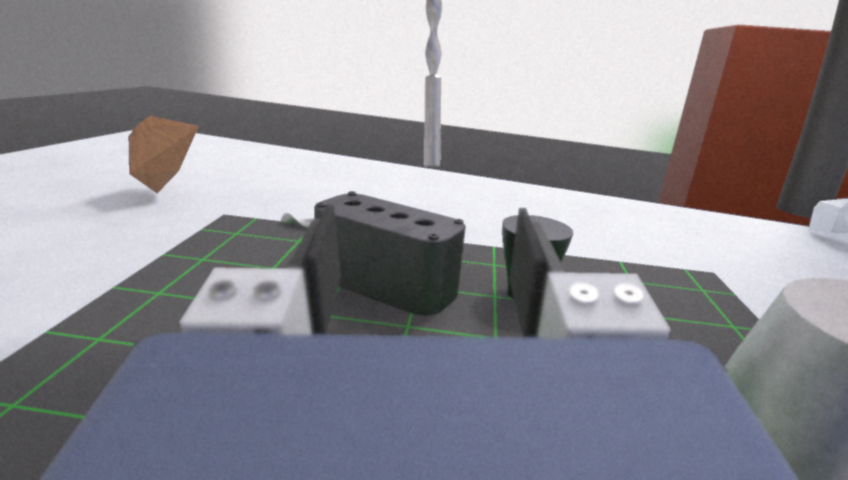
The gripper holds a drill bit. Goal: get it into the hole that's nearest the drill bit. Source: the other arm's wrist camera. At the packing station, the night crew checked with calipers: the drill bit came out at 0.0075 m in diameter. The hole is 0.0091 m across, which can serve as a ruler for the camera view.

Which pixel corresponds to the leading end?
(432, 166)
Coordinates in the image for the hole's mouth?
(424, 222)
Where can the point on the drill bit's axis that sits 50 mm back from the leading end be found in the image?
(433, 52)
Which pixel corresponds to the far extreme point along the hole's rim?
(424, 219)
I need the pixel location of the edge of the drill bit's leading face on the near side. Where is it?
(431, 167)
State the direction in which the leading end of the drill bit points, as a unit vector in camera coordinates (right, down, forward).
[-0.01, 0.98, 0.21]
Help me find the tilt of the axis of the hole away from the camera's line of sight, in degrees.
69.8 degrees
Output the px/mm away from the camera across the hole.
0.7
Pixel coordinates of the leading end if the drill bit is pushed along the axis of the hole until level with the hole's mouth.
(427, 220)
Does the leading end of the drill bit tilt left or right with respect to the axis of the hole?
Right
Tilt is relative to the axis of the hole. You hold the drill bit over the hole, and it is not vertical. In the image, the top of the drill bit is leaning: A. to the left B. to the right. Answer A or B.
A
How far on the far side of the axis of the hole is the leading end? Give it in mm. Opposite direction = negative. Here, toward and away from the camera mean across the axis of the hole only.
2
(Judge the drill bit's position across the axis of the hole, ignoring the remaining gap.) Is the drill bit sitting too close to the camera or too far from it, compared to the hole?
Too far
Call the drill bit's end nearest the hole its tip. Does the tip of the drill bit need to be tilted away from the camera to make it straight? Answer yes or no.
yes
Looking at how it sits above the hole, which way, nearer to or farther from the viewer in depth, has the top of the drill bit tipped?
Away from the viewer
